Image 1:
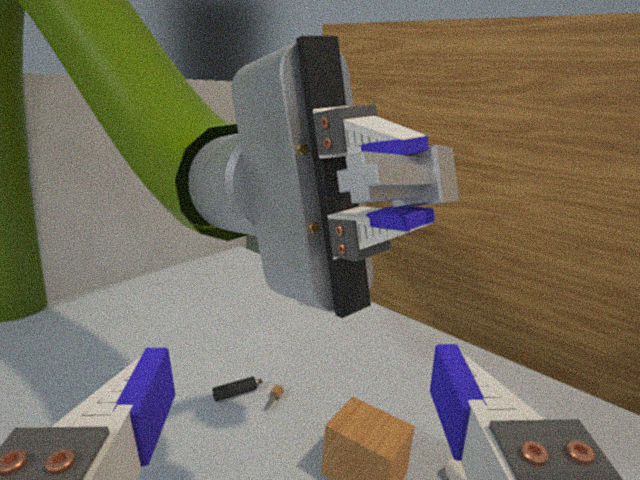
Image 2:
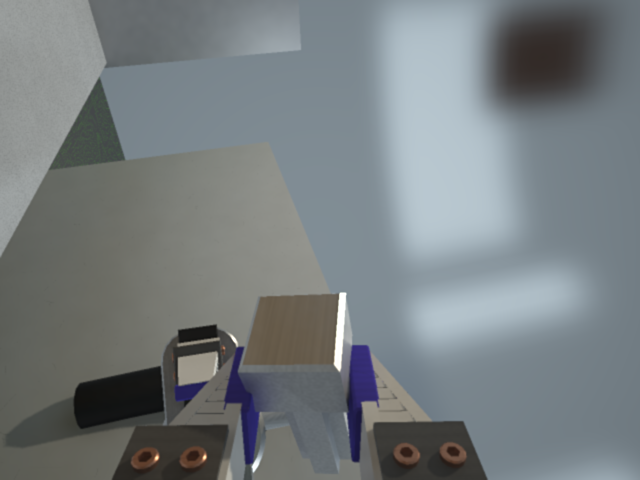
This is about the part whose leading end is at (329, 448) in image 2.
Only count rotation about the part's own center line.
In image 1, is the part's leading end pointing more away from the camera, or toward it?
Toward

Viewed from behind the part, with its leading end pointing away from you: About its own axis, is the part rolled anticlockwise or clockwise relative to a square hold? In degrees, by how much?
7° clockwise

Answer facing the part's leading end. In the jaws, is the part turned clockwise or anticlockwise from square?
Anticlockwise

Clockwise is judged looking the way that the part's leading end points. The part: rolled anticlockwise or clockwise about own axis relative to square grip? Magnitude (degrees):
7° clockwise

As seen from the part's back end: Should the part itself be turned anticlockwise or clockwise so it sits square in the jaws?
Anticlockwise
